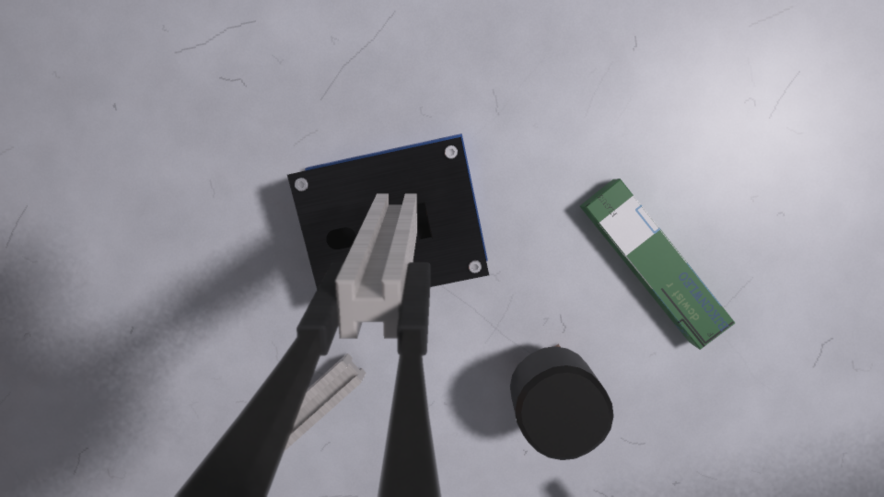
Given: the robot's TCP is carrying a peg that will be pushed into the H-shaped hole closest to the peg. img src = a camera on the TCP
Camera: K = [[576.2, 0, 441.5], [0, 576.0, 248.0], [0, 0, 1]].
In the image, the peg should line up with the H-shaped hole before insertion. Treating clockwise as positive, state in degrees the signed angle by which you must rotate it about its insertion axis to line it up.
-12°
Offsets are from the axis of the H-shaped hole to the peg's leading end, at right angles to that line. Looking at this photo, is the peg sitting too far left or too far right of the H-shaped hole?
It's sitting too far left.
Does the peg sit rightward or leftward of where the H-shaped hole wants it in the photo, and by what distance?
Leftward, 2 mm
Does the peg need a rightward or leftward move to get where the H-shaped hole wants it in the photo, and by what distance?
Rightward, 2 mm
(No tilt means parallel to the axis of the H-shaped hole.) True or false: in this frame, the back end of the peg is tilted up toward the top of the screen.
False
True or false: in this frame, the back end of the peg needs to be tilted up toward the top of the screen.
True
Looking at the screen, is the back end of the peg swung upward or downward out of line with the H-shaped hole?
downward
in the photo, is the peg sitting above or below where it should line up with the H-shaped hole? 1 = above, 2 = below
1
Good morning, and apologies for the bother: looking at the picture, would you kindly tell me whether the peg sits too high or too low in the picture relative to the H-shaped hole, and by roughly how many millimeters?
Too high, by 10 mm
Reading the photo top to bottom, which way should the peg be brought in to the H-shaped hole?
Toward the bottom
